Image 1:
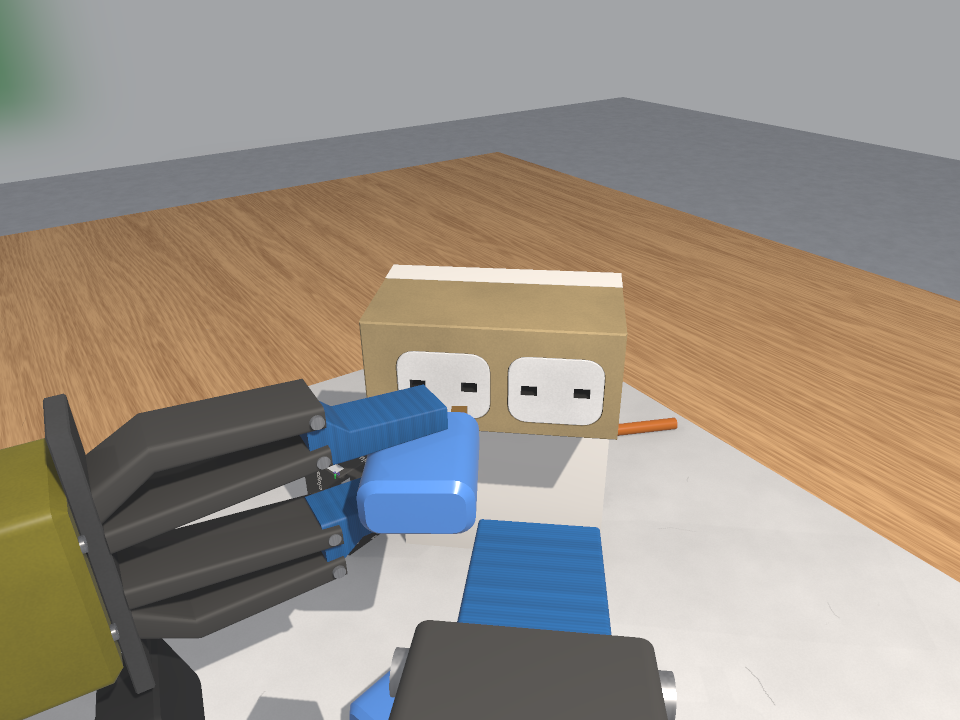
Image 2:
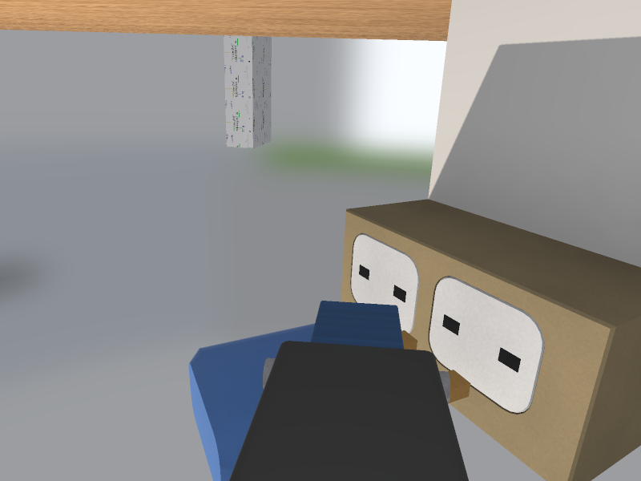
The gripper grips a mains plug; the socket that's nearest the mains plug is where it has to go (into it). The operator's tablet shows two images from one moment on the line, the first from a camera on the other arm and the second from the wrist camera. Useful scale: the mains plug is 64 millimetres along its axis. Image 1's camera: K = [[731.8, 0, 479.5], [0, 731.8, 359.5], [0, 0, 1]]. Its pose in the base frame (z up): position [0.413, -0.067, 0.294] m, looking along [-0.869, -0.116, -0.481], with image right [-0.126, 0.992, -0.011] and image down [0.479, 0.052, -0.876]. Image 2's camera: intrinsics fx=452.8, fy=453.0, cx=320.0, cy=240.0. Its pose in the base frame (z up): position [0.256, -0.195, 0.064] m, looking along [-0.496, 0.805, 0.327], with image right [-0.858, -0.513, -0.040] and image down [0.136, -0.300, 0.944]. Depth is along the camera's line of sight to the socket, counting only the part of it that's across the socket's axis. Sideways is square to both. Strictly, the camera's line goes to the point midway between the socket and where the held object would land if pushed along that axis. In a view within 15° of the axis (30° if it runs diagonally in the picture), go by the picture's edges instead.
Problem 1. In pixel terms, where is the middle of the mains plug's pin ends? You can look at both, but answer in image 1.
(432, 409)

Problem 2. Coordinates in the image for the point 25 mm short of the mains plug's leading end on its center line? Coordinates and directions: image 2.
(357, 382)

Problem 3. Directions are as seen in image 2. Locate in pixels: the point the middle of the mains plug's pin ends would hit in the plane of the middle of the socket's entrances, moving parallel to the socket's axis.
(481, 343)

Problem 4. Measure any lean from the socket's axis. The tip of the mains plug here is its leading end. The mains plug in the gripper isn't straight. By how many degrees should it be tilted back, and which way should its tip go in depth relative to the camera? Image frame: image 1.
2.8°, tip toward the camera

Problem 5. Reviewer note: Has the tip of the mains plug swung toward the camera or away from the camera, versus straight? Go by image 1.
The tip has swung 2.8° away from the camera.

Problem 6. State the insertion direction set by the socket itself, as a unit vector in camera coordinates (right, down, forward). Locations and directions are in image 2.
[0.86, -0.14, 0.50]

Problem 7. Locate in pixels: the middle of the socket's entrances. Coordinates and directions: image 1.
(443, 386)

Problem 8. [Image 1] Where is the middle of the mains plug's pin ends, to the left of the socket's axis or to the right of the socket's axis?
left

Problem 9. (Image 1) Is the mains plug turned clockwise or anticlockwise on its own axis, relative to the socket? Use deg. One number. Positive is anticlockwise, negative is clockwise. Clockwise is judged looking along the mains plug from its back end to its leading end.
+0.7

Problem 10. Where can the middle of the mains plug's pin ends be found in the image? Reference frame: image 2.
(435, 359)

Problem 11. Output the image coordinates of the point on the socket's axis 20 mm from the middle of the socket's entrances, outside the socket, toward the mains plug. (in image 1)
(434, 411)

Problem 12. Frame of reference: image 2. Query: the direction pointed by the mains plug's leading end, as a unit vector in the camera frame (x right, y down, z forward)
[0.91, -0.12, 0.41]

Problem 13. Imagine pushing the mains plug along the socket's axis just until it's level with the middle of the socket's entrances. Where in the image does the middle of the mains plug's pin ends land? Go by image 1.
(440, 385)

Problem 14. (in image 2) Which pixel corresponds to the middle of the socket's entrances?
(478, 341)

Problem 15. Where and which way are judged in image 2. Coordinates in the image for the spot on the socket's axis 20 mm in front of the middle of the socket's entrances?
(429, 358)

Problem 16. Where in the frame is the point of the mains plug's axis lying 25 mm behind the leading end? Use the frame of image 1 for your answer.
(426, 445)

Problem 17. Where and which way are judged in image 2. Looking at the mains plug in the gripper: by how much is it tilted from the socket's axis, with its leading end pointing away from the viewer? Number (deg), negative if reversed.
-4.9

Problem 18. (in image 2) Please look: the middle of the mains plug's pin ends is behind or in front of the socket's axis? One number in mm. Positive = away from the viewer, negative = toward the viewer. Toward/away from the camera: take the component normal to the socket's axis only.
-0.8

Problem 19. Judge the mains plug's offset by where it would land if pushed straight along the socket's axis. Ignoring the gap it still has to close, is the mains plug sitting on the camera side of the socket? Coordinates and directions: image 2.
Yes
